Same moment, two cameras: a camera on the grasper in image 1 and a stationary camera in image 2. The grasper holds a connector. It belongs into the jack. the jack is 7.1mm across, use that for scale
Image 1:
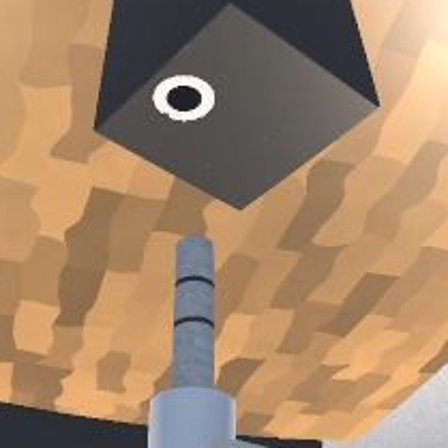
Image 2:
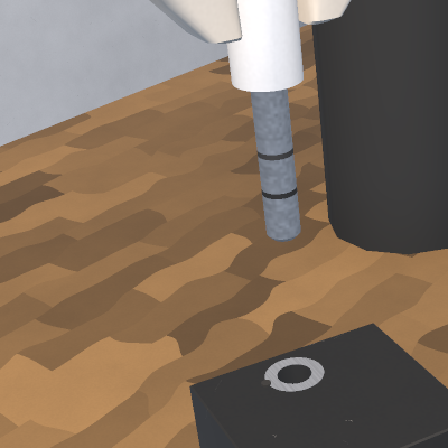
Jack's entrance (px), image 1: (184, 98)
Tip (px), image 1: (194, 242)
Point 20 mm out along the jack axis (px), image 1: (182, 173)
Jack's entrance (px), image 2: (294, 374)
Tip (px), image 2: (284, 236)
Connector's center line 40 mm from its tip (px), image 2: (261, 21)
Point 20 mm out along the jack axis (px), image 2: (285, 289)
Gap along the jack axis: 33.3 mm
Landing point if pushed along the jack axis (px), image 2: (299, 383)
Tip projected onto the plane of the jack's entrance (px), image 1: (195, 108)
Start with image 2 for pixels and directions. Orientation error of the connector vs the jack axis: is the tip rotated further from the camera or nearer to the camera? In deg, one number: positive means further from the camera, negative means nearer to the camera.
0
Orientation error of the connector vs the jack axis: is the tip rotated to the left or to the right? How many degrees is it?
0°
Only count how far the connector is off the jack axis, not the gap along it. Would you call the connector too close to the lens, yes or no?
Yes
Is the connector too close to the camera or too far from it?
Too close
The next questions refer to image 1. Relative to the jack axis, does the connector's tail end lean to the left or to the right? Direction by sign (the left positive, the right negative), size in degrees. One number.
0
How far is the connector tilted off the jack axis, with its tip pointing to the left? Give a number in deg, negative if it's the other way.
0
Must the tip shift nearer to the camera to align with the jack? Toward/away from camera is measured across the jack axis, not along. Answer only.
Yes
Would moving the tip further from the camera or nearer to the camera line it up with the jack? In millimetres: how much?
Nearer, 2.6 mm
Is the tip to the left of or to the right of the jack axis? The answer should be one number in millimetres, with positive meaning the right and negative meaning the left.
+2.4
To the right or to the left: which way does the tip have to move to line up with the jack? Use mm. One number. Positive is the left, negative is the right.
+2.4
